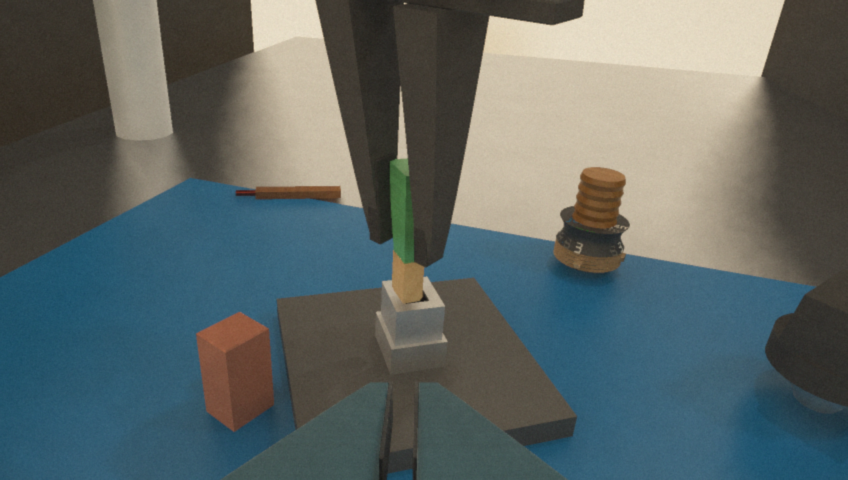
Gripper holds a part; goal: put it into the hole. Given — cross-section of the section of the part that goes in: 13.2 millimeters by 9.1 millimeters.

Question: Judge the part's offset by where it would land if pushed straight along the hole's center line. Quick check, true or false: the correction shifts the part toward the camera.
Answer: False

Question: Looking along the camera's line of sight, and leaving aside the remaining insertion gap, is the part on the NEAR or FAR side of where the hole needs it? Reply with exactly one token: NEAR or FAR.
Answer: NEAR

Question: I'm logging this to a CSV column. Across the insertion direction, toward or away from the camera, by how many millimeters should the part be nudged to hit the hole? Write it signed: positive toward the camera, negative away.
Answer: -6.9

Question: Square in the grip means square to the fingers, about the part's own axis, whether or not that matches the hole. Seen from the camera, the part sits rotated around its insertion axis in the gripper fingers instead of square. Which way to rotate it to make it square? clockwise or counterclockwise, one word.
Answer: counterclockwise

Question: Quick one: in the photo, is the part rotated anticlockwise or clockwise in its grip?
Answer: It's rotated clockwise in its grip.

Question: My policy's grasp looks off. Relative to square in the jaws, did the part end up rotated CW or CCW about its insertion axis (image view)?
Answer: CW

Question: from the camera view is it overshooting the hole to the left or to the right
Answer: to the left

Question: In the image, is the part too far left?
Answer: Yes

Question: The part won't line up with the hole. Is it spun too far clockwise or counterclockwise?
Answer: It's spun 6.1° too far counterclockwise.
